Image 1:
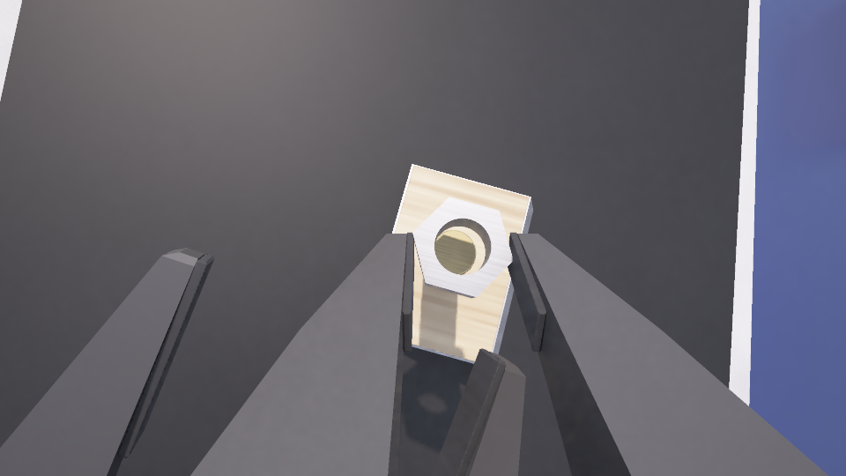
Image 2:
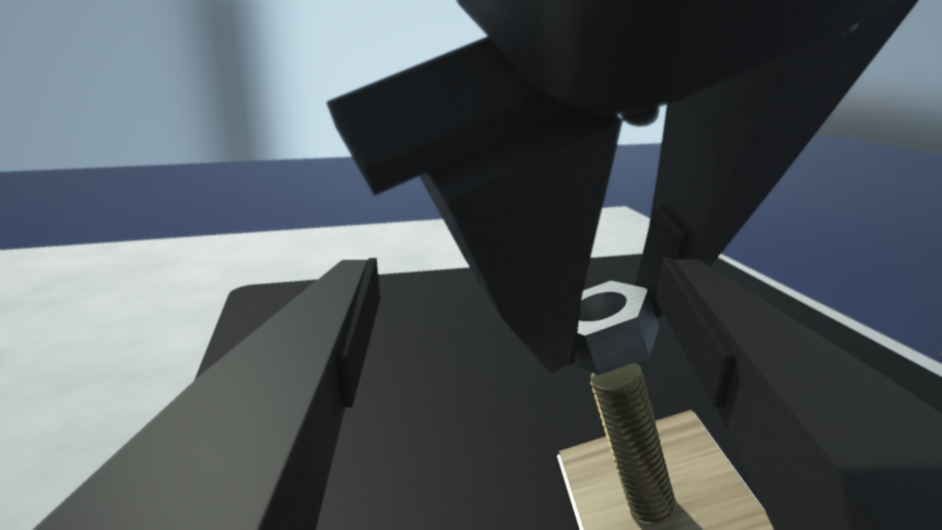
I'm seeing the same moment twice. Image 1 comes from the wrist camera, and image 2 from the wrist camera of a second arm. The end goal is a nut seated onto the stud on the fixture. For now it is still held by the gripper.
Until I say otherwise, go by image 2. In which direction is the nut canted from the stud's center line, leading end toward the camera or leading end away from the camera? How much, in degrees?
1° away
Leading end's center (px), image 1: (459, 252)
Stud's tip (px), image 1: (453, 252)
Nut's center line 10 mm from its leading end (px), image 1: (461, 247)
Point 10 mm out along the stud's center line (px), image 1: (456, 248)
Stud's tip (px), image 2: (615, 373)
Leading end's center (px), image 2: (611, 345)
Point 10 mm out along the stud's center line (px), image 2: (607, 345)
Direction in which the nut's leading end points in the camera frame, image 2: [0.35, 0.87, 0.35]
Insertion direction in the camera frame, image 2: [0.31, 0.89, 0.34]
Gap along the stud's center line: 10.3 mm
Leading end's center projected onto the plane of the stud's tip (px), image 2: (619, 373)
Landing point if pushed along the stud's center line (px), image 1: (455, 255)
